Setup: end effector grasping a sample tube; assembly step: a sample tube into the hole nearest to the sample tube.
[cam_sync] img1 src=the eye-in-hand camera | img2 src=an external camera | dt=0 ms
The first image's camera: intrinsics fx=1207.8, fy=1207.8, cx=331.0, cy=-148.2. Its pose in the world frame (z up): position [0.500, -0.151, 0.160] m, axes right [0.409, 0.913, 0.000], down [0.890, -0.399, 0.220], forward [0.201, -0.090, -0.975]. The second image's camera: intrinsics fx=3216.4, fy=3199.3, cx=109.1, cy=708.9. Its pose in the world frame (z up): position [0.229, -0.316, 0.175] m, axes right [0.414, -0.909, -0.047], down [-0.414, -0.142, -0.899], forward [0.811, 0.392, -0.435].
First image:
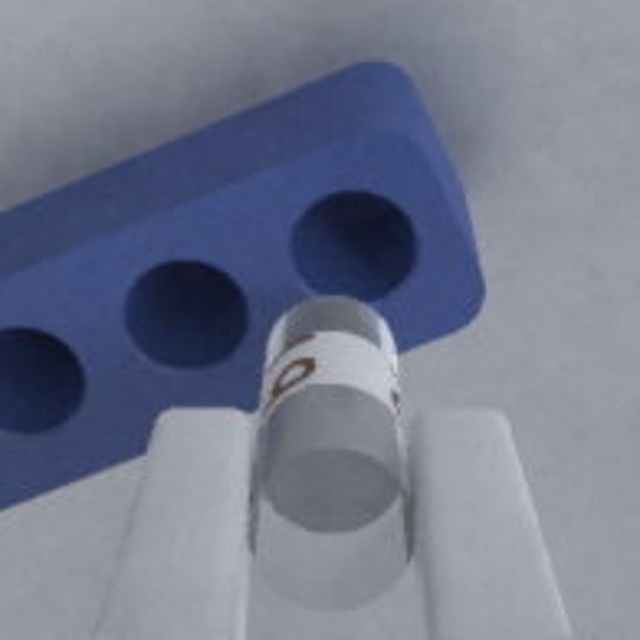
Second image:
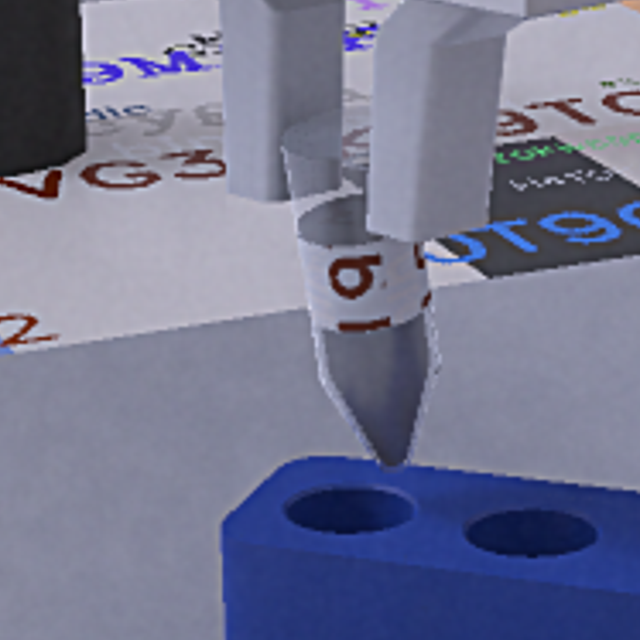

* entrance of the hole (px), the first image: [353, 250]
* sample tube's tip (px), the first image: [331, 309]
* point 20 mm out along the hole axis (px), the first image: [356, 348]
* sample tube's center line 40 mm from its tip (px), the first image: [331, 496]
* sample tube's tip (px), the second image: [394, 465]
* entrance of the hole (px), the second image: [350, 507]
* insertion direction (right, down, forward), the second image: [0.05, 0.90, 0.44]
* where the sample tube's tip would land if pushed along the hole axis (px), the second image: [395, 501]
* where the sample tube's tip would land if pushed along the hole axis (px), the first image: [331, 286]

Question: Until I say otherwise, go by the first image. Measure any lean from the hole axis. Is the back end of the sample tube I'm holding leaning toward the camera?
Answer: Yes.

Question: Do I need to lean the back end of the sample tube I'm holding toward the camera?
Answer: No.

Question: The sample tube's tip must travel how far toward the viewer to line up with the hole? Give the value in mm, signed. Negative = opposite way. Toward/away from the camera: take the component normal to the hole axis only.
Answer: 5.0

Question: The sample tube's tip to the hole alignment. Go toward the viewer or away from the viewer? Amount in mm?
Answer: toward, 5.0 mm

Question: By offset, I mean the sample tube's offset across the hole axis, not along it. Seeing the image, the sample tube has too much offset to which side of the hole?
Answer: The left

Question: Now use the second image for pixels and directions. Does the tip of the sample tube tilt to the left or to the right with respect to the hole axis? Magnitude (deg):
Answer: right, 7°

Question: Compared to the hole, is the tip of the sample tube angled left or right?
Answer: Right.
